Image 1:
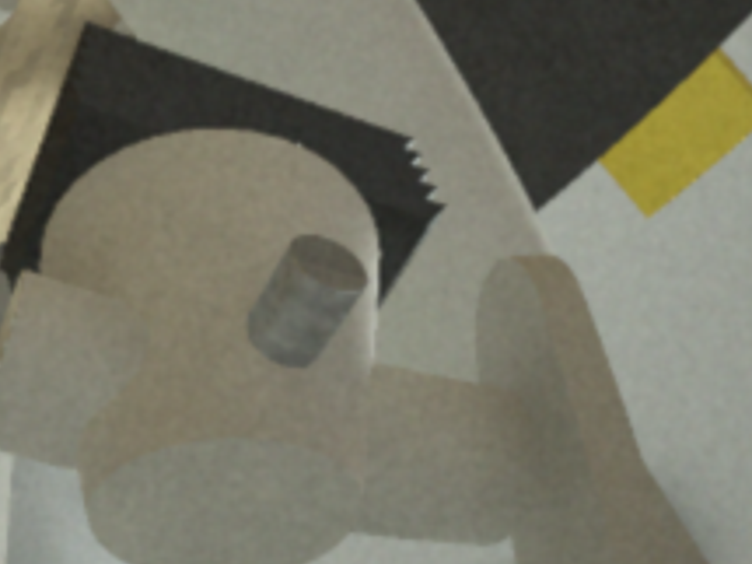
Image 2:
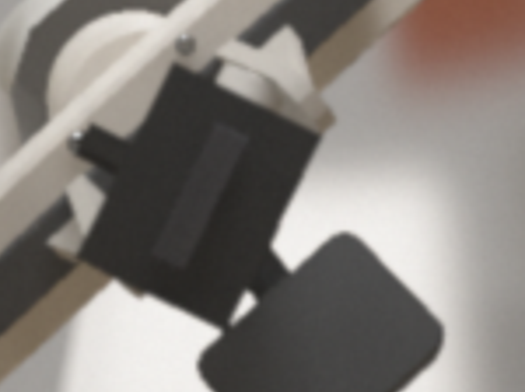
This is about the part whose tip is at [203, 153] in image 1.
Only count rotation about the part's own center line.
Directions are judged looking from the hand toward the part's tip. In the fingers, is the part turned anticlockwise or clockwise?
clockwise
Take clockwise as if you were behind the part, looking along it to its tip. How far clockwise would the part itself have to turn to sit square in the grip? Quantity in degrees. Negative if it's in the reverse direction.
-21
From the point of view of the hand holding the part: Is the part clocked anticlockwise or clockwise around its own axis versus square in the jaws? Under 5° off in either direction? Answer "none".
clockwise
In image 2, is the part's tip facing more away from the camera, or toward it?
toward
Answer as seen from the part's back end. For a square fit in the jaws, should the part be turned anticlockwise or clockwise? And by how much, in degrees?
anticlockwise, 21°
